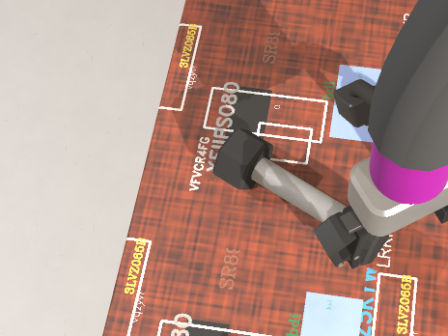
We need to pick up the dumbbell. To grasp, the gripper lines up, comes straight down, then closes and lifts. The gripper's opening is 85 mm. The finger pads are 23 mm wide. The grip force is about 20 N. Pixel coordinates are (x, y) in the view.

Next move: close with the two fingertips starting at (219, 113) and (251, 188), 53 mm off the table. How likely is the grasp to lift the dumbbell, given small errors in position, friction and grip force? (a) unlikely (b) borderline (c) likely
a
